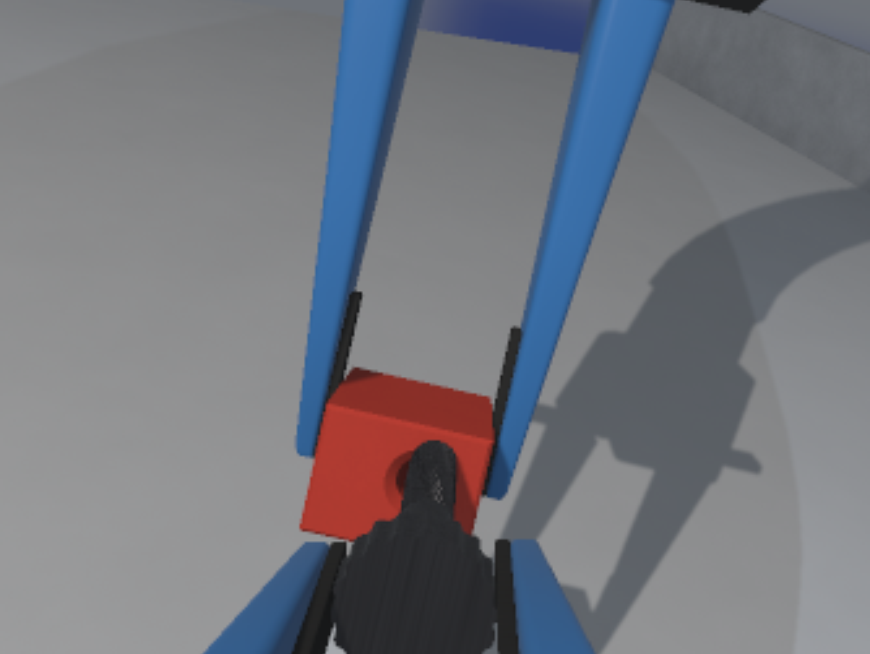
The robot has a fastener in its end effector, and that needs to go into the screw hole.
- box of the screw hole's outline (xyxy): [395, 460, 443, 508]
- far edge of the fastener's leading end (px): (429, 483)
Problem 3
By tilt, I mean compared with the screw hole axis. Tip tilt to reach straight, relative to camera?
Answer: 3° away from the camera.
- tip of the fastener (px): (433, 461)
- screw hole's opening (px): (419, 484)
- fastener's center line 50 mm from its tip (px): (414, 609)
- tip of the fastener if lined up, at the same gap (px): (418, 487)
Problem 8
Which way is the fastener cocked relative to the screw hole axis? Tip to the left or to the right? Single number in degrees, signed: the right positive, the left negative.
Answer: -1
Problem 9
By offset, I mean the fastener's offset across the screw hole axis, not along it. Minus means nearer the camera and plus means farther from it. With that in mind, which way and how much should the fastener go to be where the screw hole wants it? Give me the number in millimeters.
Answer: +4.8 mm
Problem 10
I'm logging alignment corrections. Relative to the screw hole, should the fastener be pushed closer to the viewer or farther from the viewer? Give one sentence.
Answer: It should be pushed farther from the viewer.
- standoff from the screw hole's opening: 0.0018 m
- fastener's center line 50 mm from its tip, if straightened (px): (412, 586)
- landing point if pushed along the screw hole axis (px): (434, 458)
